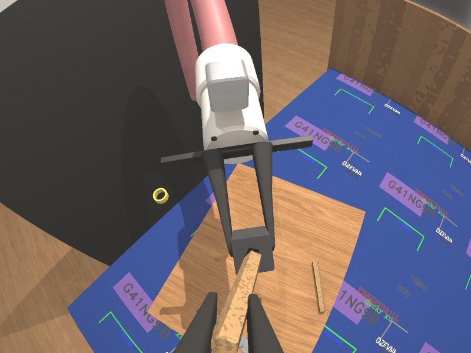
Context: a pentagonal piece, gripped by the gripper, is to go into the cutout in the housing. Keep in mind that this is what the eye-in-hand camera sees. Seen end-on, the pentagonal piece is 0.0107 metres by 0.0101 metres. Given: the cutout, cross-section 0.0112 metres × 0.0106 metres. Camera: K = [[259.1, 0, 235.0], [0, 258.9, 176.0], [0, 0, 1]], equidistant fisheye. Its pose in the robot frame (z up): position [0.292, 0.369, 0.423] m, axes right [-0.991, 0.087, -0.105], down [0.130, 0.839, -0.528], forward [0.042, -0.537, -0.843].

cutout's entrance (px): [253, 255]
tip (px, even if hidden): [253, 258]
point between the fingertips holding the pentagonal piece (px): [232, 305]
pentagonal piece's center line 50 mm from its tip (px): [240, 297]
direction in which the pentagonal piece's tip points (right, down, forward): [0.18, -0.05, 0.98]
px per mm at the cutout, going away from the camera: 1.5
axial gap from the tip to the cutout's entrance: 6 mm
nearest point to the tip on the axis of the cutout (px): [253, 258]
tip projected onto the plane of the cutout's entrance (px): [253, 255]

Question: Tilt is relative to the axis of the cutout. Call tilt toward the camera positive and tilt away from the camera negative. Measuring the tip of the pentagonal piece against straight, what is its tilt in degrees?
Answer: +2.9°

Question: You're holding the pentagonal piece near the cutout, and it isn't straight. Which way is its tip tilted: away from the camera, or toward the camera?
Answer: toward

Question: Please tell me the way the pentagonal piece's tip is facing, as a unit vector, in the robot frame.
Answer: [-0.14, -0.56, -0.82]

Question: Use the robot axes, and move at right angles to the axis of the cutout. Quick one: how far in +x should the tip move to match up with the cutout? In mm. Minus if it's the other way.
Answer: 0

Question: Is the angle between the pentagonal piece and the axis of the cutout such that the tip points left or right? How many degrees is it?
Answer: right, 9.8 degrees

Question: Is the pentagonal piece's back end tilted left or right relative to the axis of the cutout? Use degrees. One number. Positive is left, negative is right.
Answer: 9.8

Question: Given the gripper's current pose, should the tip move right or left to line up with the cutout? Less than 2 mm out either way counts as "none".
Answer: none

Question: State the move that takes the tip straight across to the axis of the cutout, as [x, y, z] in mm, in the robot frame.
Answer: [0.0, 0.0, 0.0]

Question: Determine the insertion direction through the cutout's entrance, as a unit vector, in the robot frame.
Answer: [0.03, -0.51, -0.86]

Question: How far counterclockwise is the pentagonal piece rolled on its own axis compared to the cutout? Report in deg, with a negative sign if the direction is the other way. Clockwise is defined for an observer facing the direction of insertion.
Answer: -13.8

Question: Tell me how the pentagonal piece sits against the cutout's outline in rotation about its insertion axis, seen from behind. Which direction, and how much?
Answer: Clockwise, 13.8 degrees
